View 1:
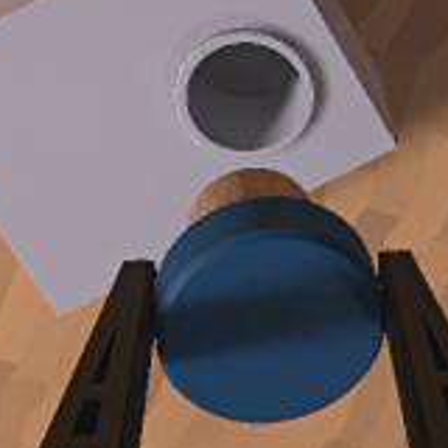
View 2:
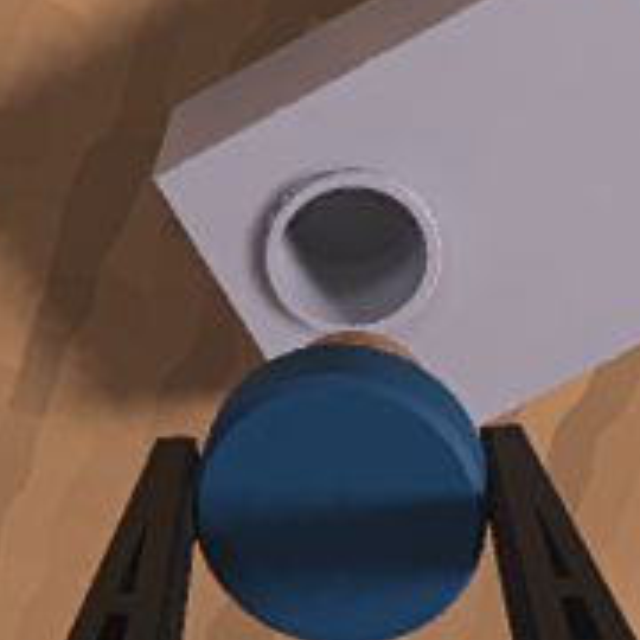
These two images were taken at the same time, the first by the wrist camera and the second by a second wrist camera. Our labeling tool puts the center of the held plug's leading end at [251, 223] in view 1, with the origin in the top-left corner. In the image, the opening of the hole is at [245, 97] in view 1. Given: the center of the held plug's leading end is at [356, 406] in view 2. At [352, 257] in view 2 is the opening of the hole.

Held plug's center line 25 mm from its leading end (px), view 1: [273, 333]
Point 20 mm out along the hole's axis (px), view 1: [245, 147]
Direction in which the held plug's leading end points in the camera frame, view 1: [-0.12, -0.33, 0.94]
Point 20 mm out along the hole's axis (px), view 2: [356, 315]
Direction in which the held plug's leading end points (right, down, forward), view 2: [0.09, -0.20, 0.98]
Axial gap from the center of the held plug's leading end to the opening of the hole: 45 mm
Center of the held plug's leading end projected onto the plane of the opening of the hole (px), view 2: [347, 257]
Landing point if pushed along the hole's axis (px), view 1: [249, 97]
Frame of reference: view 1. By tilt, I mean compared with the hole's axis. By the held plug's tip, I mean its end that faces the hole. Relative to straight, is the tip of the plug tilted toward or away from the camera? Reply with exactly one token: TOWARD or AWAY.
TOWARD
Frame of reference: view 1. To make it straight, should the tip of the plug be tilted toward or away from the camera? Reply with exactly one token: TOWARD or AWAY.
AWAY
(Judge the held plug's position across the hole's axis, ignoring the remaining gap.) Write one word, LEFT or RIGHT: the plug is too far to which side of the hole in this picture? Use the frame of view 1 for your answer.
RIGHT
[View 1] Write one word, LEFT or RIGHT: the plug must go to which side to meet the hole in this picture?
LEFT
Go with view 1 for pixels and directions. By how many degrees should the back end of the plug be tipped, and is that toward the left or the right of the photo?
6°, toward the left.
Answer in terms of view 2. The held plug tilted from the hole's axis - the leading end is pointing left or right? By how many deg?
Right, 6°
